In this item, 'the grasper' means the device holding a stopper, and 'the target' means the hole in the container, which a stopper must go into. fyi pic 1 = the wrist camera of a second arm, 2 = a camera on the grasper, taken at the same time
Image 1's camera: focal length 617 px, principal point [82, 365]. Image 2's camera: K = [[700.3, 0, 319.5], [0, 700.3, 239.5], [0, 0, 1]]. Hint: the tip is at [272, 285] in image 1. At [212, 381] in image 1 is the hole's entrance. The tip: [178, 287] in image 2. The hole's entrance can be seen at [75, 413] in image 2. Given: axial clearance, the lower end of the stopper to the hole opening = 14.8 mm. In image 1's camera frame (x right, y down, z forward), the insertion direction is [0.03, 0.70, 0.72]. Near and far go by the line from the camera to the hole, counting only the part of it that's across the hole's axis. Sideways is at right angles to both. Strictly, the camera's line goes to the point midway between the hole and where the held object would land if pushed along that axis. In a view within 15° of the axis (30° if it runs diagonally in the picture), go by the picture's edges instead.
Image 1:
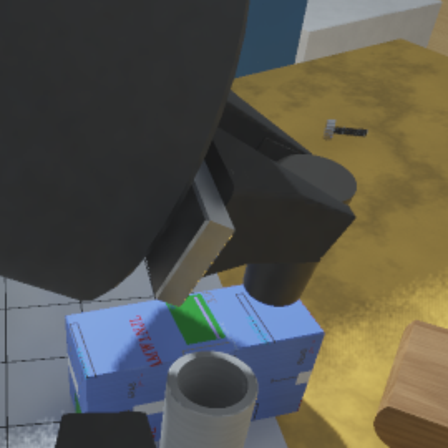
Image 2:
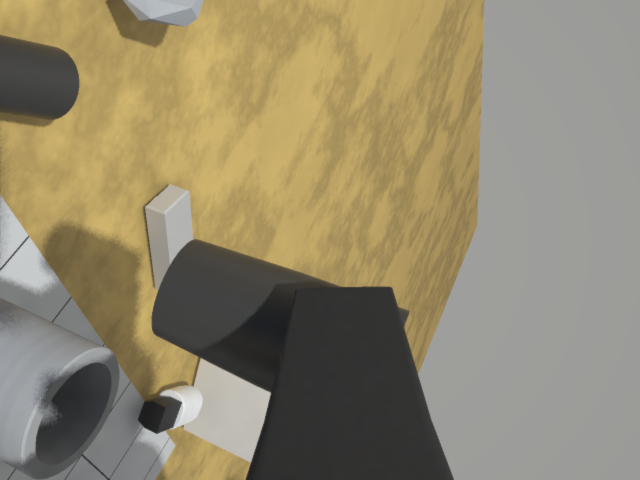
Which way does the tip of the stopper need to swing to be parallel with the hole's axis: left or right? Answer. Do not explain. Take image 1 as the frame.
Right
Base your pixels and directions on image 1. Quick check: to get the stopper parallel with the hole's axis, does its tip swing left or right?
Right
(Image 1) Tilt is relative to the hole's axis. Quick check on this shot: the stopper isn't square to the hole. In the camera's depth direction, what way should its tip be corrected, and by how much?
Toward the camera, 4°
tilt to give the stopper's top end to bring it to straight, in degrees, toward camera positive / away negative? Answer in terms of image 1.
-4°
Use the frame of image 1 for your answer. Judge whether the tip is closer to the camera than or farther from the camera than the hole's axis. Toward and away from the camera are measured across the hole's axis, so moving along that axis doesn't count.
Farther
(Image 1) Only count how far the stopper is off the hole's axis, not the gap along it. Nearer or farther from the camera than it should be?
farther
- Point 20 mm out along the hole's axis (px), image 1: [221, 330]
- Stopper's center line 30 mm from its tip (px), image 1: [304, 202]
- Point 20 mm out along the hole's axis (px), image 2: [165, 459]
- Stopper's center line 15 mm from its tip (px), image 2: [259, 320]
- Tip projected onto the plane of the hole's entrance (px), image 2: [107, 257]
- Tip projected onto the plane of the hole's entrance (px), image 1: [263, 322]
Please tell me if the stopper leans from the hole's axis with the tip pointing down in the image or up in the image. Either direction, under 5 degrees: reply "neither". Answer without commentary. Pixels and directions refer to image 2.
neither
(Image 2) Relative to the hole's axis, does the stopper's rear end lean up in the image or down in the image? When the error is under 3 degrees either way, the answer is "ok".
ok
